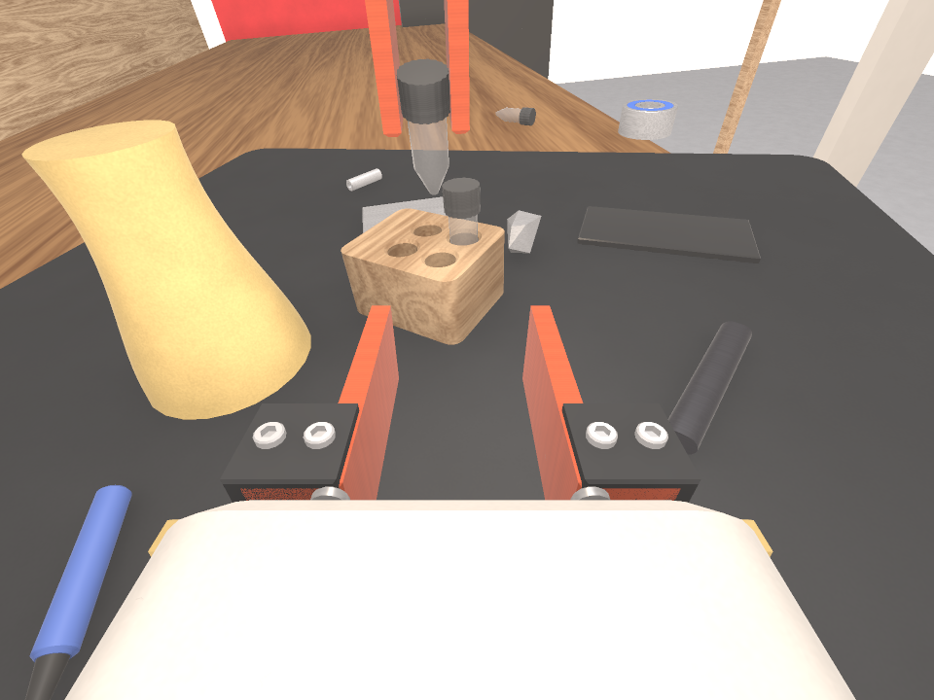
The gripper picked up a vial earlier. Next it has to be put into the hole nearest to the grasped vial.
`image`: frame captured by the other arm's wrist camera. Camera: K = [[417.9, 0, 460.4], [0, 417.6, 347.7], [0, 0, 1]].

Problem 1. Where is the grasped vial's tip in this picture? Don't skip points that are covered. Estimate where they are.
(434, 192)
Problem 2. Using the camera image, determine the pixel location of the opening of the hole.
(440, 257)
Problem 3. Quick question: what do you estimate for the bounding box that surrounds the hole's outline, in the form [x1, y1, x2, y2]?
[424, 249, 455, 265]
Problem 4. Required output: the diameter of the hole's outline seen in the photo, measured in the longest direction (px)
32 px
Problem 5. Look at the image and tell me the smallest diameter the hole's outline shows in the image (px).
16 px
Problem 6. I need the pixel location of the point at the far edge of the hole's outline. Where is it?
(439, 249)
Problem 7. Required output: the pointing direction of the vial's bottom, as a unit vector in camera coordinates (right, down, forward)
[0.03, 0.53, 0.84]
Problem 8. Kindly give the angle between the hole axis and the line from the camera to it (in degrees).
60°
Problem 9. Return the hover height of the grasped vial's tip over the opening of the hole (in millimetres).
24.8 mm
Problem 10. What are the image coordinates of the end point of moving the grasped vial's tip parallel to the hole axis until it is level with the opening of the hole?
(440, 257)
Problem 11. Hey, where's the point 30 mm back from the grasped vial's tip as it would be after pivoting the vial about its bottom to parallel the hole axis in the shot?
(423, 89)
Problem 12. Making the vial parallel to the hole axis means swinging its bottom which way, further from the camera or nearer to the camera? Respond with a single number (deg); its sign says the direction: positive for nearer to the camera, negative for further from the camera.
16
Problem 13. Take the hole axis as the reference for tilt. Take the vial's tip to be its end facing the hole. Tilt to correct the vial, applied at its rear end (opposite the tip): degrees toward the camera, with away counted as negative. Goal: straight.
-16°
